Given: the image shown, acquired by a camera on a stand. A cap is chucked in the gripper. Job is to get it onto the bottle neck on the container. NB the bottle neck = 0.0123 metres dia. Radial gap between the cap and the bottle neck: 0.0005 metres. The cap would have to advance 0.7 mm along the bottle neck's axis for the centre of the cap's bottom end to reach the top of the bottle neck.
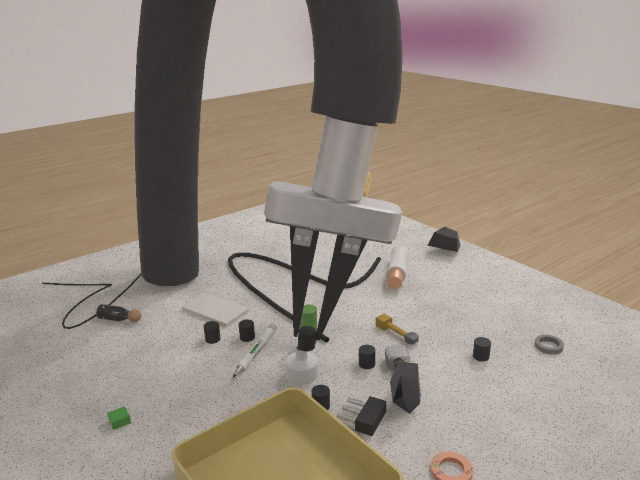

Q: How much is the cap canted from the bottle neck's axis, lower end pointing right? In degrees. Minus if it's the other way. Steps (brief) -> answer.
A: Lower end at (306, 346)
10 mm back along its center line: (306, 338)
If it were straight, that would be at (306, 338)
The difference has a component of 0.7 px right
At about 0.97 px/mm, that's 0.7 / 0.97 = 0.7 mm
Its tail end leans asin(0.7 / 10) = 4° that way, so its lower end points left
So: -4
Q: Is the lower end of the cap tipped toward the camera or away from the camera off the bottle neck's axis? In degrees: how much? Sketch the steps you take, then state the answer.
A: If it were straight, the cap would be seen about 55° from end-on
It's seen about 55° from end-on
Its tail end leans 55 - 55 = 0°
So: 0 degrees
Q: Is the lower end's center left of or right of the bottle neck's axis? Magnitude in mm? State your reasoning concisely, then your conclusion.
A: Lower end at (306, 346), bottle neck at (301, 347)
Gap along the axis ≈ 0.7 mm
Pushed straight on, it lands at (306, 347)
Its miss has a component of 5.4 px right
Scale that way ≈ 0.96 px/mm
Offset = 5.4 / 0.96 = 5.6 mm
So: right, 5.6 mm
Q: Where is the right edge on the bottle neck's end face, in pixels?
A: (306, 347)
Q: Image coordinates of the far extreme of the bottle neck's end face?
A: (300, 343)
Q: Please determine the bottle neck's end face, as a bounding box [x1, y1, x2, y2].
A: [295, 343, 306, 350]
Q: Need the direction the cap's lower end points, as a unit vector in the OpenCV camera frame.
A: [-0.05, 0.91, 0.42]
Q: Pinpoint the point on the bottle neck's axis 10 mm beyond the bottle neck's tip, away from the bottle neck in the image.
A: (300, 339)
